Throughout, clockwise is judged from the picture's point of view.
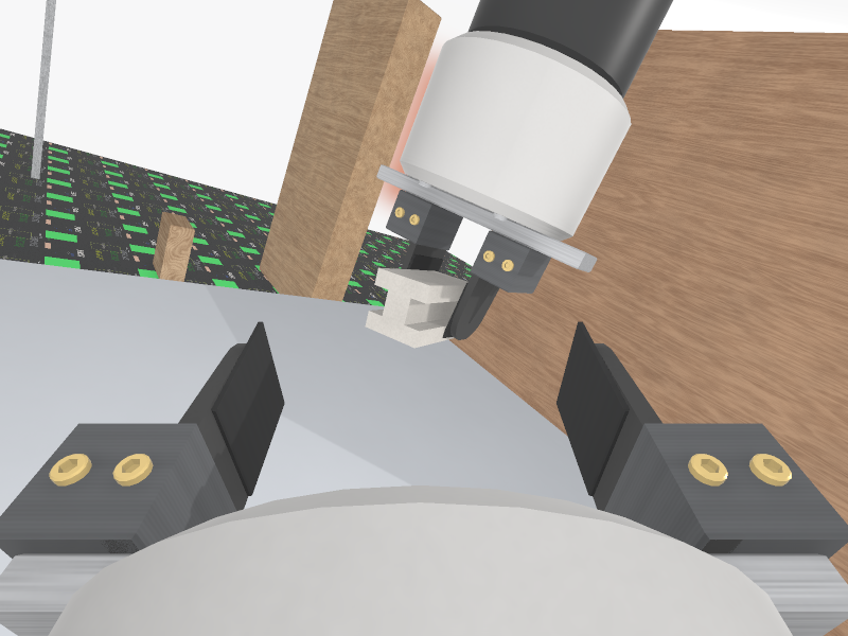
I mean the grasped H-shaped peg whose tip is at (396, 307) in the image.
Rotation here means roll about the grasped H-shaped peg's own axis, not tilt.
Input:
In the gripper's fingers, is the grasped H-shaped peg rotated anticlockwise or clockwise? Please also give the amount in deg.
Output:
anticlockwise, 9°
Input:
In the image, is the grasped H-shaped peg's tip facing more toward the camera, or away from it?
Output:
toward
